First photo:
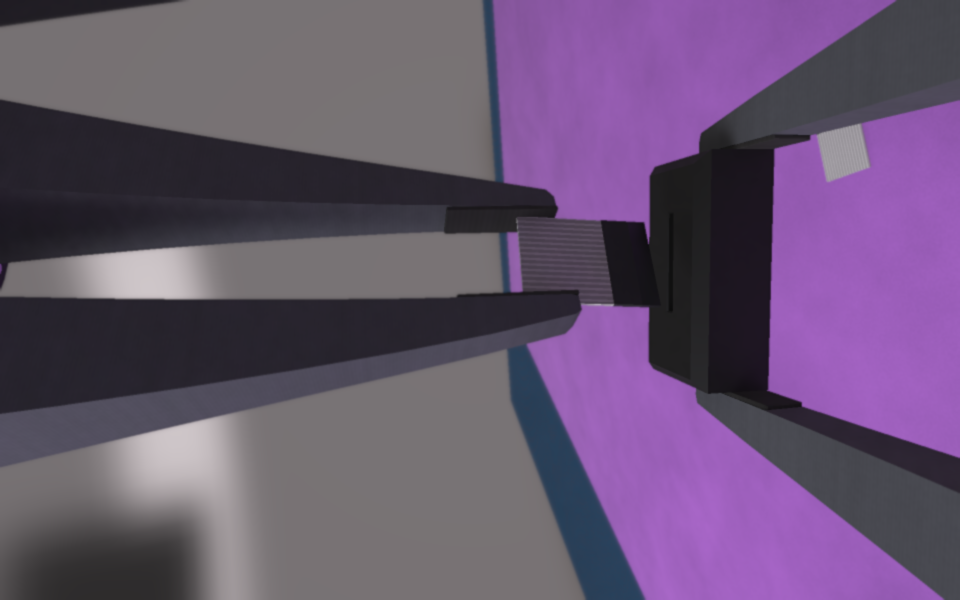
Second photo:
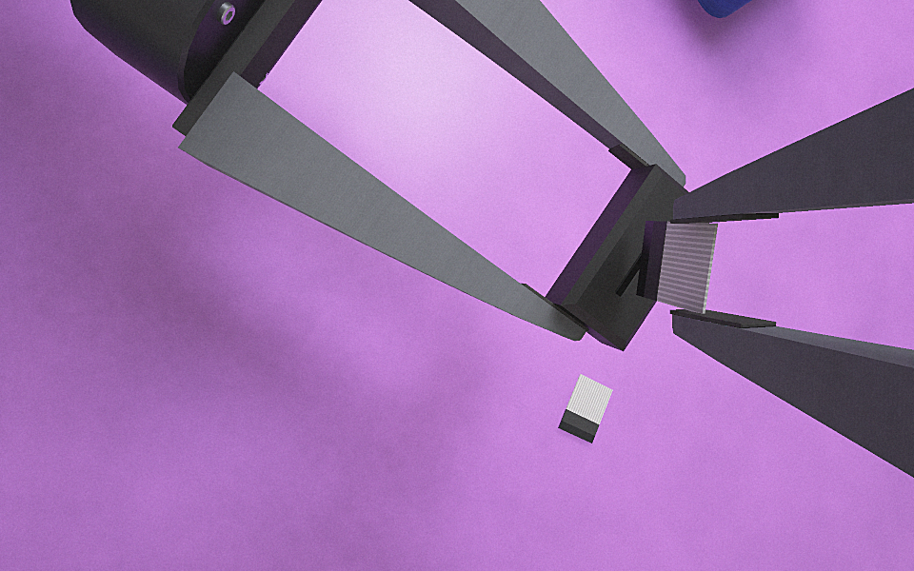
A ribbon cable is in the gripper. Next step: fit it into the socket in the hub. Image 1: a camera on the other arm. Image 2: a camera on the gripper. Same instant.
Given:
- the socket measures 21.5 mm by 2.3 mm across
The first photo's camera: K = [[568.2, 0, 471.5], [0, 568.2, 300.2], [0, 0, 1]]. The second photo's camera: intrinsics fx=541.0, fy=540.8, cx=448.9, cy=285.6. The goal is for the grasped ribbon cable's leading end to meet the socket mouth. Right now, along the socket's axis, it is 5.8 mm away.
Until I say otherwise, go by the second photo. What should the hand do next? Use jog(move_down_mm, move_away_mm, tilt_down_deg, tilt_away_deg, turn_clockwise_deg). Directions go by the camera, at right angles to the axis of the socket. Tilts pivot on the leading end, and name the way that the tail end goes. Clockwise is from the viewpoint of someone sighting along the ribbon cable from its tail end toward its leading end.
jog(1.6, 2.6, -3, 2, 31)

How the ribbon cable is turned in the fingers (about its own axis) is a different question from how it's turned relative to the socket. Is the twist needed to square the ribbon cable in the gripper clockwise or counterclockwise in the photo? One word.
counterclockwise

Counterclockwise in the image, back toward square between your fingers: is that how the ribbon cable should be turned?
Yes

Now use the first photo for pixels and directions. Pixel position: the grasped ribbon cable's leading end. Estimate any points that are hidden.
(651, 263)

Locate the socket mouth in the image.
(670, 262)

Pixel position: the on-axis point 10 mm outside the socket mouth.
(626, 263)

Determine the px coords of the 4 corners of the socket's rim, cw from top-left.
(668, 213), (673, 213), (672, 311), (667, 310)

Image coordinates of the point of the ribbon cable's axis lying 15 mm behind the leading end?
(583, 260)

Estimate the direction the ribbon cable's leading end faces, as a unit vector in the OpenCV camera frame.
[0.99, 0.03, 0.14]

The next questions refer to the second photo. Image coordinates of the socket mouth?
(639, 263)

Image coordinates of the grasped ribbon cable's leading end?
(642, 258)

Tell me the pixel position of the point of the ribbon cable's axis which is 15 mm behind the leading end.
(674, 263)

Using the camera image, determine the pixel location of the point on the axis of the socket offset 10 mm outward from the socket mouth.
(659, 265)

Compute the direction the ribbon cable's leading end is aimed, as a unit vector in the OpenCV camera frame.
[-0.17, -0.14, 0.98]

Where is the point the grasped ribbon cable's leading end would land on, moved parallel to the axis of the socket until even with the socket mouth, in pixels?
(631, 257)

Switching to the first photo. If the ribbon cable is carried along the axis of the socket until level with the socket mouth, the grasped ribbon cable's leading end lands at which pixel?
(676, 262)
